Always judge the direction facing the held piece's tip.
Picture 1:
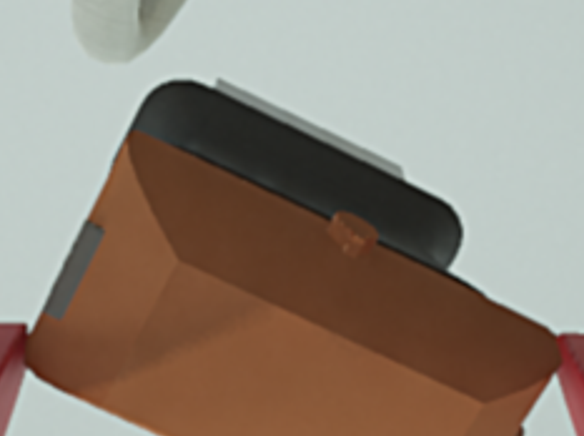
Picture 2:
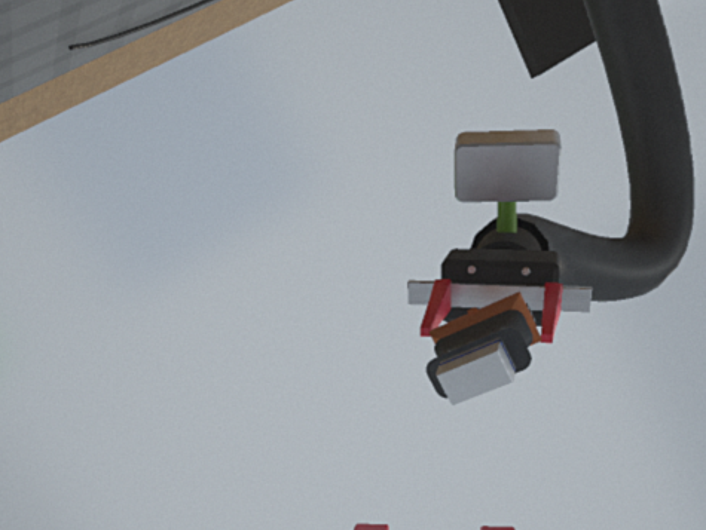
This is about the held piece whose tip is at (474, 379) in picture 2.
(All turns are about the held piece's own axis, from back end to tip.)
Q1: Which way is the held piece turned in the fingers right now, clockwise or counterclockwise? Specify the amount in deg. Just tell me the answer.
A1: 27 deg counterclockwise
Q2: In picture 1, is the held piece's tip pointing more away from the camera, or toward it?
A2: away
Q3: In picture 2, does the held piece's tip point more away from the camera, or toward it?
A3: toward
